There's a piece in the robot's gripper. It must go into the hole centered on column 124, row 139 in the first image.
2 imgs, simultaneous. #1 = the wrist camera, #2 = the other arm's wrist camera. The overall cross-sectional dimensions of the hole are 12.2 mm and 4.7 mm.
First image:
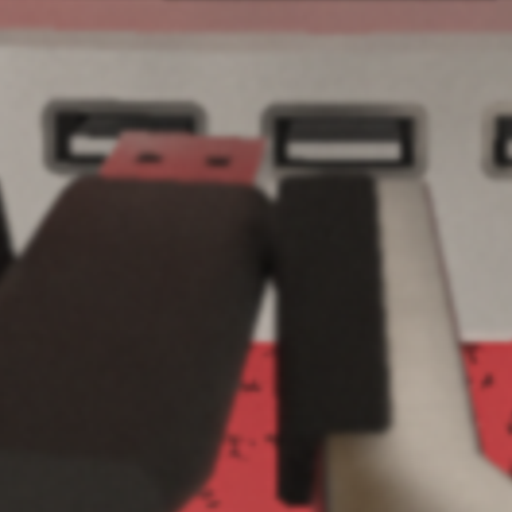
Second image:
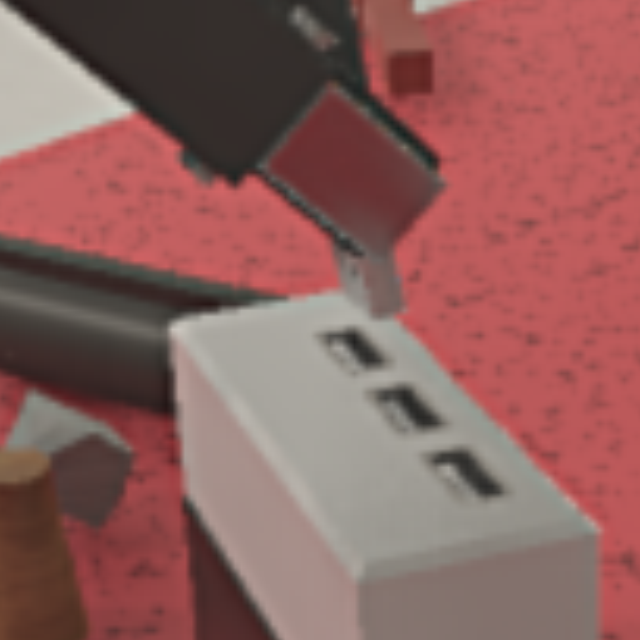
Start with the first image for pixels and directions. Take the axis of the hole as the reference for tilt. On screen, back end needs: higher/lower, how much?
Higher, 9°
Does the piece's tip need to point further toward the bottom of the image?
Yes
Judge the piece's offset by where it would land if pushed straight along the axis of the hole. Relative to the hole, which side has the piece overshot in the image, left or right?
Right
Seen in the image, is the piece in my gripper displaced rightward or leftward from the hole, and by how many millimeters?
Rightward, 7.1 mm
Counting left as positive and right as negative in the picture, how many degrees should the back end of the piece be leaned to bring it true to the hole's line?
-4°
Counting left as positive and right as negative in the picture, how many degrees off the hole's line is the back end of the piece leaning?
4°
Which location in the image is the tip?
[196, 159]
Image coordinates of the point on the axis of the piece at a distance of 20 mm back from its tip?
[147, 266]
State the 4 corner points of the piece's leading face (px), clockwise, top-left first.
[122, 130], [270, 136], [271, 188], [124, 181]
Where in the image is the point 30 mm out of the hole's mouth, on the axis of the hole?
[62, 231]
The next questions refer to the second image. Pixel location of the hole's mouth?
[354, 350]
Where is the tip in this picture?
[374, 303]
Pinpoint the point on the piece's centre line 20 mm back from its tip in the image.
[339, 145]
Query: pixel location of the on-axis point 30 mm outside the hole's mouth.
[344, 117]
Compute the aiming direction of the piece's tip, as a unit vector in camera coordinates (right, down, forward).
[0.22, 0.83, 0.52]
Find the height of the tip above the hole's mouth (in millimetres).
9.0
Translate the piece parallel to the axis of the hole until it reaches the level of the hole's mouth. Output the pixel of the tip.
[377, 370]
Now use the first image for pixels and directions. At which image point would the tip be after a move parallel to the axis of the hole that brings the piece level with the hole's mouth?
[206, 136]
